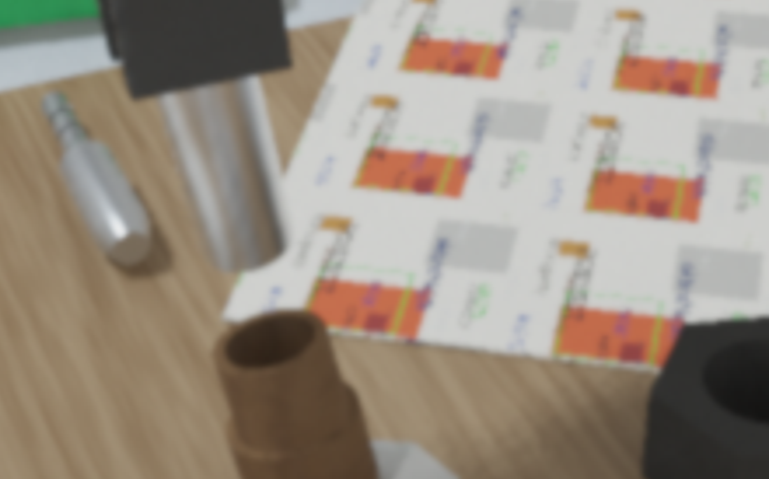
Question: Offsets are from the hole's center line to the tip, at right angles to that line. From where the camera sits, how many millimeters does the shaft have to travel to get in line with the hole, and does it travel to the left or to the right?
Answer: 1.3 mm, to the left

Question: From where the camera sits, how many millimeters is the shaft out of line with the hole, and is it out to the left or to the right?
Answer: 1.3 mm, to the right

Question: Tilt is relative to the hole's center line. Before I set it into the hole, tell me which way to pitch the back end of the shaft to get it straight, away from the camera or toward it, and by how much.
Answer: Away from the camera by 14.2°

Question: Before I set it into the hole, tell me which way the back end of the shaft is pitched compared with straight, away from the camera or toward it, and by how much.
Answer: Toward the camera by 14.2°

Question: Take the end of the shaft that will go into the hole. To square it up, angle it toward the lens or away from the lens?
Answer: Toward the lens

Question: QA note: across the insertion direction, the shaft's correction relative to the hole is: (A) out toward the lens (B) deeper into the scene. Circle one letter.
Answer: B
